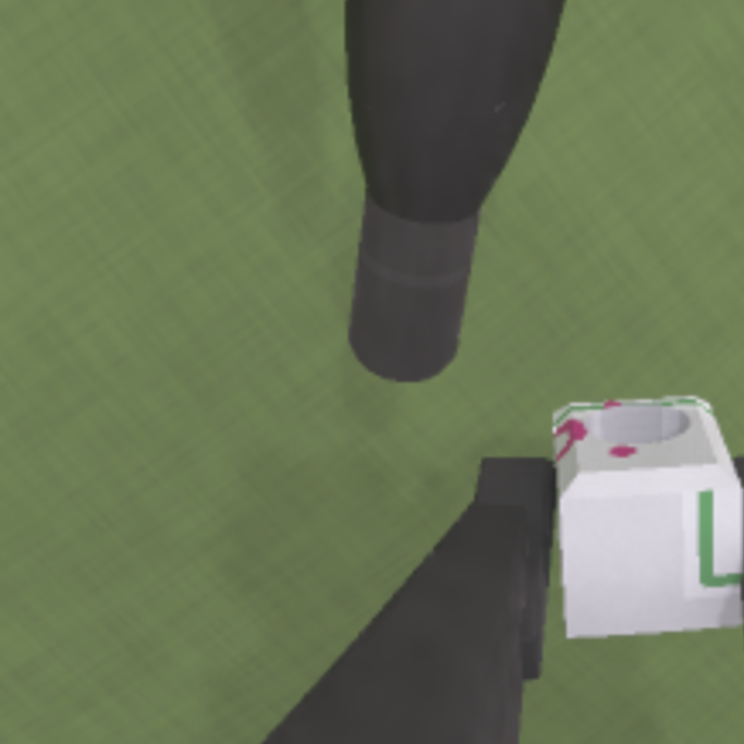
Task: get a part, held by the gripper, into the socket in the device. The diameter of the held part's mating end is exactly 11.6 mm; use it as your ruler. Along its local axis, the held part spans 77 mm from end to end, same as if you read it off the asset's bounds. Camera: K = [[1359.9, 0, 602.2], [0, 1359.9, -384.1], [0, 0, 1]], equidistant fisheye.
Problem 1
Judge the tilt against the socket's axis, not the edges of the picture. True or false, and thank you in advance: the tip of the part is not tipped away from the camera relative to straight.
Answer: False
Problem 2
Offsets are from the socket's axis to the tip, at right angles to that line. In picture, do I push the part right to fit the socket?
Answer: Yes
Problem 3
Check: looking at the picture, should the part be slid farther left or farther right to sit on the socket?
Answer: Farther right
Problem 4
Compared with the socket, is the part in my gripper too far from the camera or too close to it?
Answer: It's too close to the camera.
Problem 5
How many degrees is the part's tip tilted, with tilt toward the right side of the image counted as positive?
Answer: -10°
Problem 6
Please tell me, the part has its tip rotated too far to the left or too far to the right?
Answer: Too far to the left.
